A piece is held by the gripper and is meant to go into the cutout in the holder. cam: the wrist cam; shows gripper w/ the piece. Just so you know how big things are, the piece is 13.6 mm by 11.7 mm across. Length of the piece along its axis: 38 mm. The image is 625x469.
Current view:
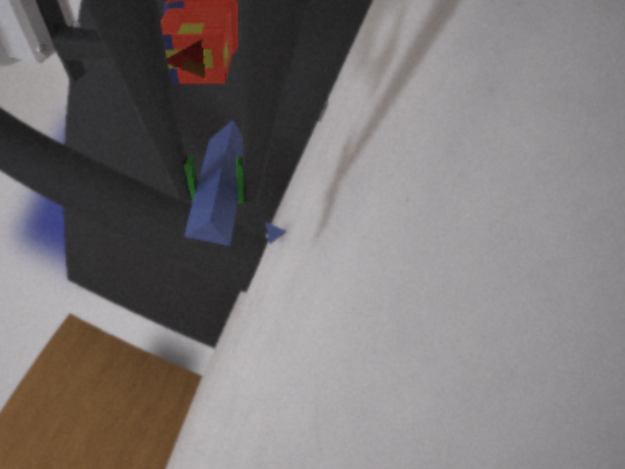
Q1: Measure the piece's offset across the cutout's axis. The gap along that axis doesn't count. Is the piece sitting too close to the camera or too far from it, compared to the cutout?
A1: Too far
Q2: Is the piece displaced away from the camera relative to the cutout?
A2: Yes
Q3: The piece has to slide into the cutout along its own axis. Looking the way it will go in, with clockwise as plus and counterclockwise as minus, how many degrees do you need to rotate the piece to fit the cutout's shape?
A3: +19.9°
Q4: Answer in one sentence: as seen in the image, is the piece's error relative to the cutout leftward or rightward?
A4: Its error is rightward.
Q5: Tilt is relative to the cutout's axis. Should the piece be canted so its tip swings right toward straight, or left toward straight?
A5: Left
